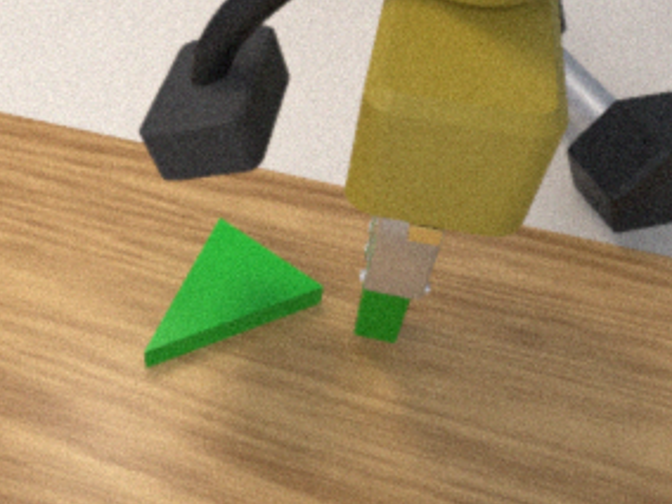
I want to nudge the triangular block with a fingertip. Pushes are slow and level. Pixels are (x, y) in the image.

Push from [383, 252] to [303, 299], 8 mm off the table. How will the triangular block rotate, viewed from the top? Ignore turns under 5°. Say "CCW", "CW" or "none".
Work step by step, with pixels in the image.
In the image, it goes mostly left.
The center of mass is at [230, 290].
The push's line passes below the center of mass.
Pushing left, below the center of mass, turns it clockwise.
Answer: CW
